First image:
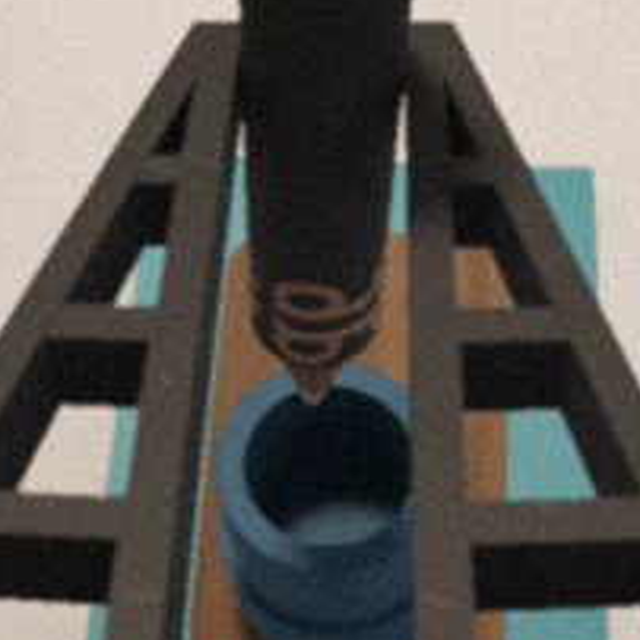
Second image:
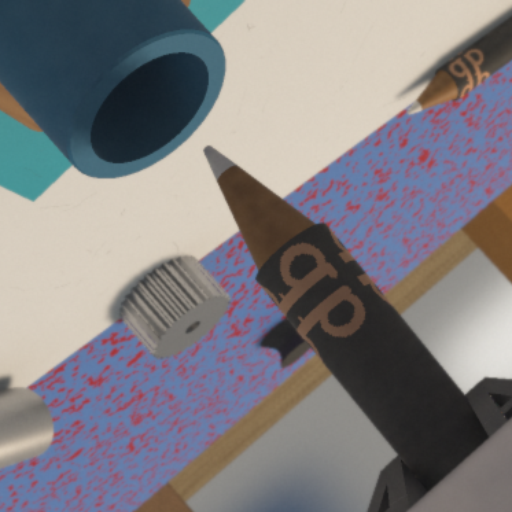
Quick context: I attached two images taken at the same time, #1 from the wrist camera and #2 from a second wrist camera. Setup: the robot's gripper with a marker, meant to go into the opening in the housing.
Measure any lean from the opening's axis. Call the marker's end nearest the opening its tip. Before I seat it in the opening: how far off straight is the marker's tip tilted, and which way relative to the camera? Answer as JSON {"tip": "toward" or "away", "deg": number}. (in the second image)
{"tip": "toward", "deg": 4}
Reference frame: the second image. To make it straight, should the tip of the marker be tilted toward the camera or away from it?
The tip should be tilted 4° away from the camera.
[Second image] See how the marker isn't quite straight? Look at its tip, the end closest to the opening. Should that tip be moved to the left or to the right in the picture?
Left
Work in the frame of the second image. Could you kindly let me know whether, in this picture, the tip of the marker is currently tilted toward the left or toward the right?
The tip is tilted toward the right.
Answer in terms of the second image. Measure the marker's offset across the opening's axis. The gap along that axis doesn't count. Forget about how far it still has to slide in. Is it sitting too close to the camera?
No
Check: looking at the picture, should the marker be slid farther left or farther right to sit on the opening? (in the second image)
Farther left
